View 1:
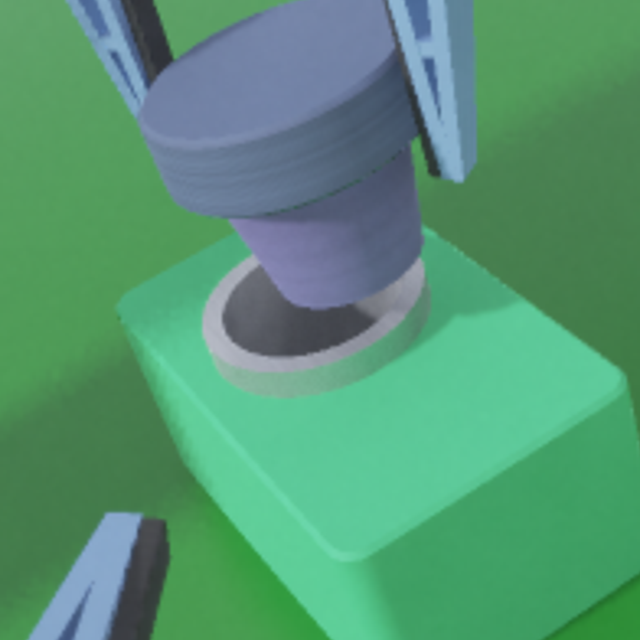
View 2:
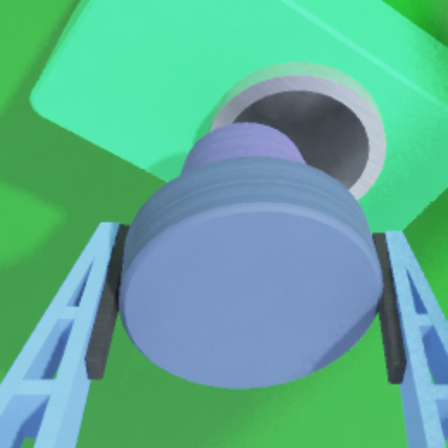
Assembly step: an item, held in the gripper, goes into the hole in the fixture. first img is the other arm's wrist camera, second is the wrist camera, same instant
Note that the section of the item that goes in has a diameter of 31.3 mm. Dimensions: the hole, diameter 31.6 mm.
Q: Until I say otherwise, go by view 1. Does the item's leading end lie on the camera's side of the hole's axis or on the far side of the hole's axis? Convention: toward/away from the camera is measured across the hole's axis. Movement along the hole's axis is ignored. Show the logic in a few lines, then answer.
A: View 1: leading end at (351, 260), hole at (311, 295)
View 2: leading end at (243, 172), hole at (297, 152)
Let g be the gap along the axis, d the offset away from view 1's camera, and s the offset to the right in view 1
s ≈ 8.0 mm
In view 1 it looks 3.3 mm out along the axis: 0.82 g + 0.57 d - 0.01 s = 3.3
In view 2 it looks -11.1 mm across the axis (right is positive): 0.55 d - 0.83 s = -11.1
Solving: g = 9.8 mm, d = -8.1 mm
Final answer: camera's side
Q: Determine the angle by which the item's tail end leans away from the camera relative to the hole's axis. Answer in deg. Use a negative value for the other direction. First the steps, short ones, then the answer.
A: If it were straight, the item would be seen about 56° from end-on
It's seen about 59° from end-on
Its tail end leans 59 - 56 = 3° away from the camera, so its leading end points towards the camera
Final answer: +3
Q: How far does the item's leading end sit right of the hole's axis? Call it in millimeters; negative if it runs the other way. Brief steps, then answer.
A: Leading end at (351, 260), hole at (311, 295)
Gap along the axis ≈ 9.7 mm
Pushed straight in, it lands at (366, 307)
Its miss has a component of 48.0 px right
Scale that way ≈ 6.03 px/mm
Offset = 48.0 / 6.03 = 8.0 mm
Final answer: +8.0
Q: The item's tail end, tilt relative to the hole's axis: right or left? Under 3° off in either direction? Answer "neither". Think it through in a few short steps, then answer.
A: Leading end at (351, 260)
30 mm back along its center line: (287, 101)
If it were straight, that would be at (301, 101)
The difference has a component of 13.5 px left
At about 6.67 px/mm, that's 13.5 / 6.67 = 2.0 mm
Its tail end leans asin(2.0 / 30) = 4° that way, so its leading end points right
Final answer: left
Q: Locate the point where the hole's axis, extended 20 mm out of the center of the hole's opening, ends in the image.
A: (278, 198)
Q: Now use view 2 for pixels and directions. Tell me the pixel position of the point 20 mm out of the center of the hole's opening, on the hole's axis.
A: (299, 211)
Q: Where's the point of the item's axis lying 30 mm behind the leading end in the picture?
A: (252, 277)
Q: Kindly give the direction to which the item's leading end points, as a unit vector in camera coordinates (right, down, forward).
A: [-0.14, -0.57, 0.81]
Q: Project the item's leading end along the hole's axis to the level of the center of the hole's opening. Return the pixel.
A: (245, 145)
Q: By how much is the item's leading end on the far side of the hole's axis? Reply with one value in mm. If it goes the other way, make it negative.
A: -1.7
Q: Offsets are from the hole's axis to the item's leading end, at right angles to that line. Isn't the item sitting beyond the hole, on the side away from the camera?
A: No
